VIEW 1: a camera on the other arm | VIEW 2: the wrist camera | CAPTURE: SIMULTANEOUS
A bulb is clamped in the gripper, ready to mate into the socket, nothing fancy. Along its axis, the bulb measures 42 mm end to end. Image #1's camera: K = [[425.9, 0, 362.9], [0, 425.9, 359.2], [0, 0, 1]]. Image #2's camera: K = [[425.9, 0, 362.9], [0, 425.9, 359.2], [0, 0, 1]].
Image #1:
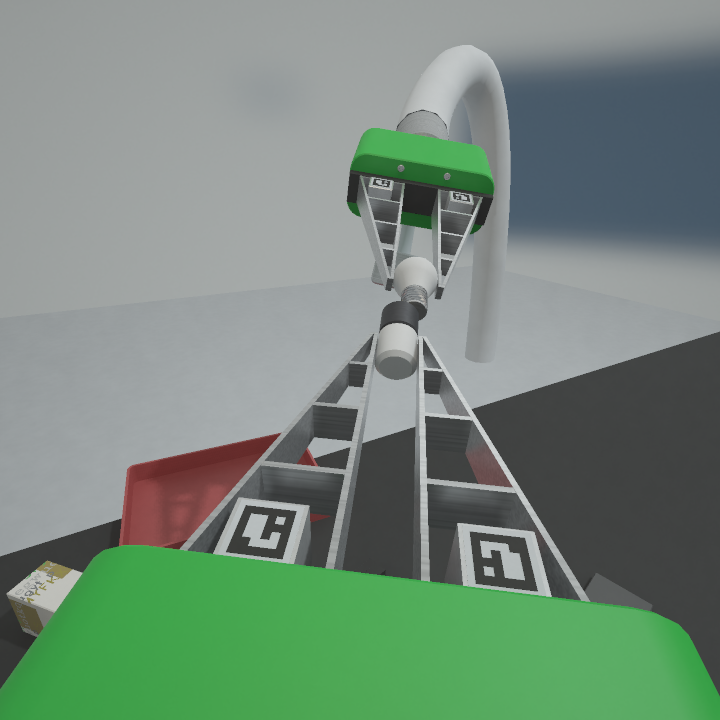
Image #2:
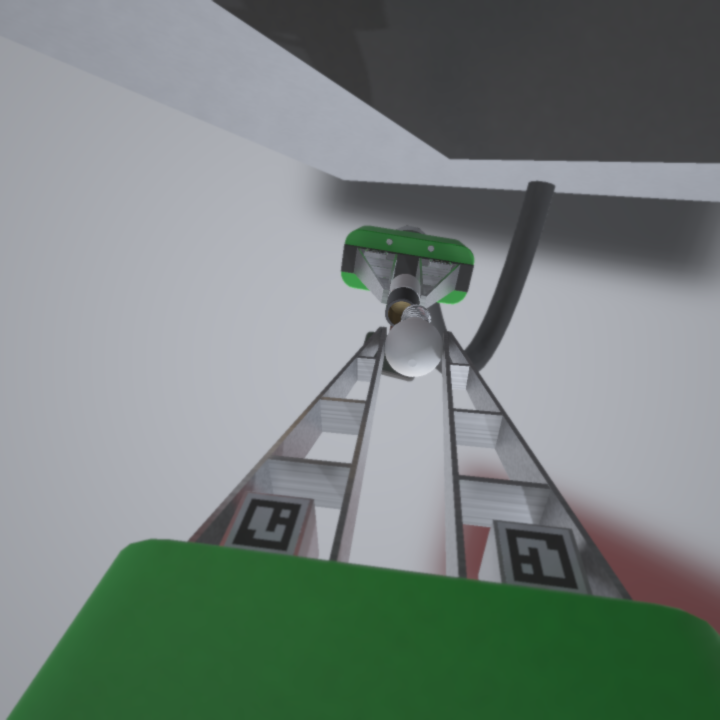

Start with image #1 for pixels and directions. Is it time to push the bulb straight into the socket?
No. Move the bulb 6.5 mm to the left and 5.9 mm toward the viewer. Then slide it straight in.

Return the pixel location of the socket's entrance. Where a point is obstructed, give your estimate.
(400, 315)

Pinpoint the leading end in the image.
(413, 311)

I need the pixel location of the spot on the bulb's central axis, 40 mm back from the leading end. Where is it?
(415, 269)

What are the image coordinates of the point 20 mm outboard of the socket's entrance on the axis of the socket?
(402, 291)

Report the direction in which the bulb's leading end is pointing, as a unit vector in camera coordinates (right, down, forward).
[-0.11, 0.68, -0.72]

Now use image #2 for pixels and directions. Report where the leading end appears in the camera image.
(415, 316)

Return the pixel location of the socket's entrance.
(401, 314)

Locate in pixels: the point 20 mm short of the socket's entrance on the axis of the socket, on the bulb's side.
(399, 333)

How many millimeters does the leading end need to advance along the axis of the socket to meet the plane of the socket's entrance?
11.4 mm

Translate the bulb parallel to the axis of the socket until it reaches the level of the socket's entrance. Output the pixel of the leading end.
(416, 306)

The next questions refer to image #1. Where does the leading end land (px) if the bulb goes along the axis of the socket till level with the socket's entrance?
(412, 325)

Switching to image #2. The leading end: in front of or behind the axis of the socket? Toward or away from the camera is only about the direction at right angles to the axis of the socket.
in front

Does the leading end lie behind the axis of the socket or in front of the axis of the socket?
in front
